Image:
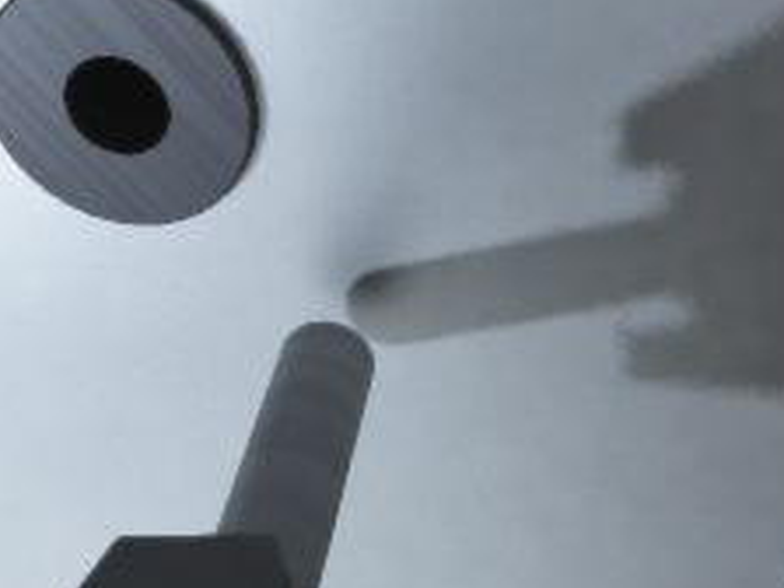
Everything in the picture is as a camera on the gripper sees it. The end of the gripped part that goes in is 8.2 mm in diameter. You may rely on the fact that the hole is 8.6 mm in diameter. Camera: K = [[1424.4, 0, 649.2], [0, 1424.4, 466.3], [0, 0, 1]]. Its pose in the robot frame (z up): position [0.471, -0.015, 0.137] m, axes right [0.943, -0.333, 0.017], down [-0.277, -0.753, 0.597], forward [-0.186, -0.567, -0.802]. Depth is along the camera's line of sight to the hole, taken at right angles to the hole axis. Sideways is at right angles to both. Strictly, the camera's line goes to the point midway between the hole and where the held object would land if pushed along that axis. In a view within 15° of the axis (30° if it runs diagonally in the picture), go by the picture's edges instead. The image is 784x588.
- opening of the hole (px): (117, 106)
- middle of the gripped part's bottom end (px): (328, 361)
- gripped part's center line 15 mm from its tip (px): (297, 463)
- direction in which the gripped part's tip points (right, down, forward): [-0.02, -0.60, 0.80]
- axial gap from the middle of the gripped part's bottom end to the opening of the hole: 0.58 cm
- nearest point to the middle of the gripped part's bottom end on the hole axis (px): (96, 135)
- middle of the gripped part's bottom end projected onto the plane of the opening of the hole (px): (338, 326)
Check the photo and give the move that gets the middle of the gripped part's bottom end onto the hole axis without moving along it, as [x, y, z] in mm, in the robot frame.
[-7.4, 25.0, 0.0]
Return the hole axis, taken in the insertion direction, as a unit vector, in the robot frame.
[0.00, 0.00, -1.00]
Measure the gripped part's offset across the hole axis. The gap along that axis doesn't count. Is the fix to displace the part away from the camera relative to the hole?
No
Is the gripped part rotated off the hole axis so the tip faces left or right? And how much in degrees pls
0 deg
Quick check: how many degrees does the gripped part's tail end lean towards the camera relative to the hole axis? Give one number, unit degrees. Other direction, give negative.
0
